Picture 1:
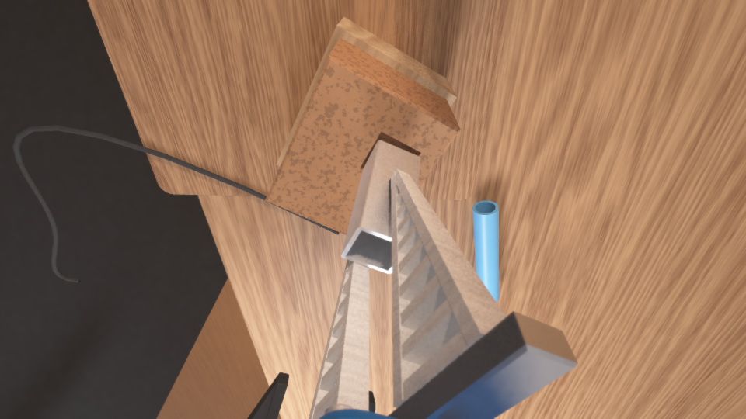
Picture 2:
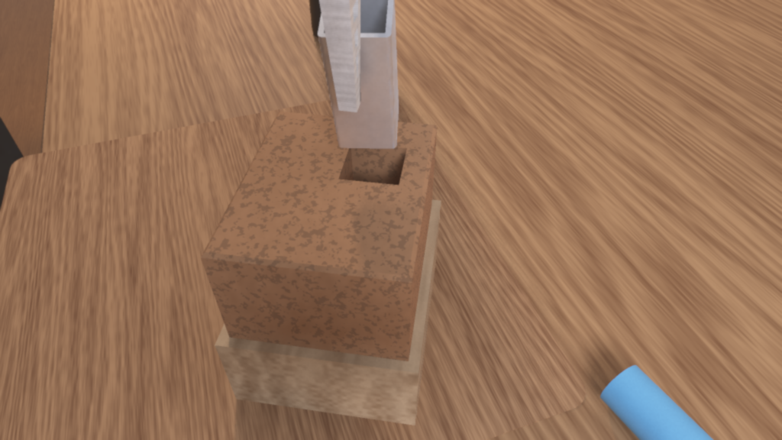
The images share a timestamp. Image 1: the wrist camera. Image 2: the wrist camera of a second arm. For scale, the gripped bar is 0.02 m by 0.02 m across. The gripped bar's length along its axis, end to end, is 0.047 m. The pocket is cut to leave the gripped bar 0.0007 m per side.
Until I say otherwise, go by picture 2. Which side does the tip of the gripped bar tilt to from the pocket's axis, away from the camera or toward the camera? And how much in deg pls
Away, 14 degrees

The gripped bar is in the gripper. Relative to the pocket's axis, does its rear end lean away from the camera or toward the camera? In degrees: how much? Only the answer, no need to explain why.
Toward, 14 degrees

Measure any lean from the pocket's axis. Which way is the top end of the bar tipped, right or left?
It's tipped left.

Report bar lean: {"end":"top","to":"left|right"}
{"end":"top","to":"left"}

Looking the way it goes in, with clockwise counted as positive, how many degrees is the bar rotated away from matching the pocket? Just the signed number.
-5

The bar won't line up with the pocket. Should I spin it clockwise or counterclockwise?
Spin it 5° clockwise.

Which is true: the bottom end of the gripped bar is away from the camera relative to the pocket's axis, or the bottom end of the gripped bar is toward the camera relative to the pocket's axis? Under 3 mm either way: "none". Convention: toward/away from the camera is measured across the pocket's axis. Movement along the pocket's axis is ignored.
Away

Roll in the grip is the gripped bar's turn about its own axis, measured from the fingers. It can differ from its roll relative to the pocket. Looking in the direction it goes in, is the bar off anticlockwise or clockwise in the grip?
anticlockwise

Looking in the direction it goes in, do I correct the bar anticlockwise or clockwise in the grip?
clockwise

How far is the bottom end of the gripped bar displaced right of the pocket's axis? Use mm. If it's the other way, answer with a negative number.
-1.2

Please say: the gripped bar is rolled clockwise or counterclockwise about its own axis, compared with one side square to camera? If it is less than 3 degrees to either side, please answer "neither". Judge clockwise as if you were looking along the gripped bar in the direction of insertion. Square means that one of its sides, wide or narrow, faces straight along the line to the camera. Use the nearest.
Clockwise
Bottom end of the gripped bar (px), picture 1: [390, 164]
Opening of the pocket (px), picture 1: [390, 160]
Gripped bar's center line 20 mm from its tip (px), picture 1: [385, 196]
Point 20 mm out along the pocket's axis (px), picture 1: [390, 181]
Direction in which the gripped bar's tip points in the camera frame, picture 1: [0.13, -0.72, 0.68]
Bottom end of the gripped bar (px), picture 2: [369, 125]
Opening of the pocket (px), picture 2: [373, 163]
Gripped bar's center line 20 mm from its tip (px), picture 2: [364, 84]
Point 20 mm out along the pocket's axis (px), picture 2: [372, 116]
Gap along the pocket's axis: 13.2 mm
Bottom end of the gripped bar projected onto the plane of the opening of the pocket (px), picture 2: [370, 155]
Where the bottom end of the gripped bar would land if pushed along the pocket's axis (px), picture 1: [390, 151]
